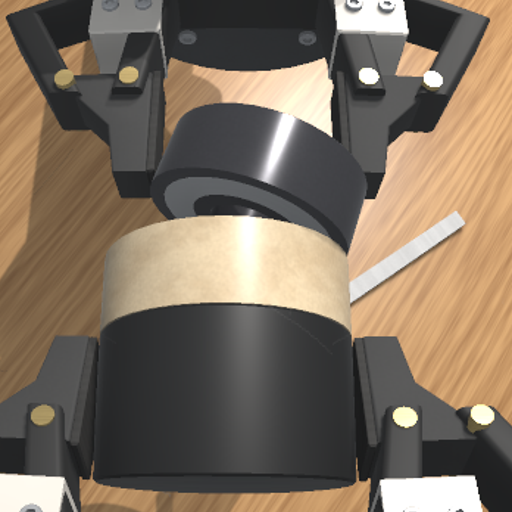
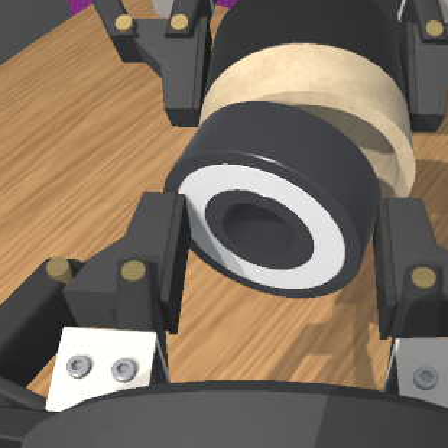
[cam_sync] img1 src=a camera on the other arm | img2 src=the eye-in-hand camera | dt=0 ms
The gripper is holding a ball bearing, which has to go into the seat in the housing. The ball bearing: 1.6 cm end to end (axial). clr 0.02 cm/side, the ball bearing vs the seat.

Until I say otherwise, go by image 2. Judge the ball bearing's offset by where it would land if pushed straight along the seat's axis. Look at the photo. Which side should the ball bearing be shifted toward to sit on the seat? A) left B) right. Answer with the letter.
B
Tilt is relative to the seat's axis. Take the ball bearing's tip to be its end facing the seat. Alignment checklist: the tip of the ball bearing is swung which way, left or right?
right
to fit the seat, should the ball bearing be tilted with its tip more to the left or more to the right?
left
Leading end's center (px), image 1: (247, 224)
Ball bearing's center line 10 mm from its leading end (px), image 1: (261, 185)
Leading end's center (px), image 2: (284, 180)
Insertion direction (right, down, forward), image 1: [0.00, 0.95, -0.33]
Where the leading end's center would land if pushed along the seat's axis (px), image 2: (285, 157)
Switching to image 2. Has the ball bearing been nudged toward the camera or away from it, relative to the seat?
Toward it
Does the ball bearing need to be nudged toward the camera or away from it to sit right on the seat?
Away from it
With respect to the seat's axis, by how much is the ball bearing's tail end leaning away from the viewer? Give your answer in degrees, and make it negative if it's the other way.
-1
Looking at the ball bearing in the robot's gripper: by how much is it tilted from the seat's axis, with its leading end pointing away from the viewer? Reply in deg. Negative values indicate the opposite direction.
+1
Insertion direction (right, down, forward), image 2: [0.00, -0.72, 0.70]
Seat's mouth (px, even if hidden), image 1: (226, 267)
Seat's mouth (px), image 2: (304, 176)
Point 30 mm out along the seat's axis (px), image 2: (302, 281)
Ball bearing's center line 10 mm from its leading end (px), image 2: (268, 212)
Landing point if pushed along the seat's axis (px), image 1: (247, 256)
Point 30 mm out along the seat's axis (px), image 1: (227, 148)
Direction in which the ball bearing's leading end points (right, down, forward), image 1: [-0.32, 0.90, -0.29]
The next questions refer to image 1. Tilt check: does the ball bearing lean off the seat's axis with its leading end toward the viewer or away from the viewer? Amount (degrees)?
1 degree away
